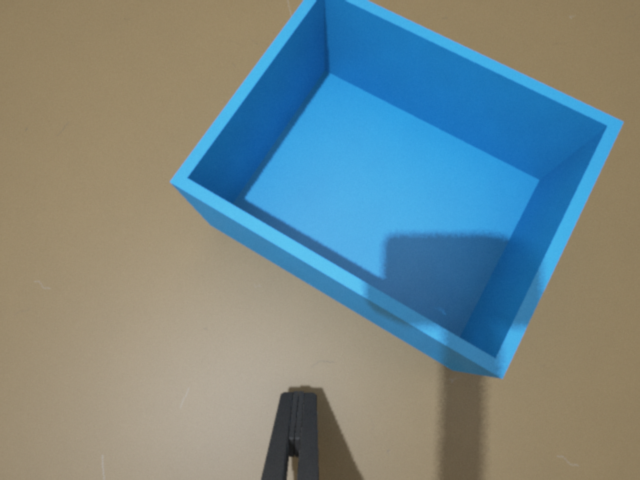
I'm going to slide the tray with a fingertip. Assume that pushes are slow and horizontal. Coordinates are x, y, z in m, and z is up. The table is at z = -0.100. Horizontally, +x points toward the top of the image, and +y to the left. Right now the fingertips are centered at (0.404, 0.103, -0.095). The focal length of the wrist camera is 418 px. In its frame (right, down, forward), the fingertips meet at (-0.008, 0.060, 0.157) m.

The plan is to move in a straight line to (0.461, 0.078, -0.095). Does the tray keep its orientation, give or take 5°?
Yes
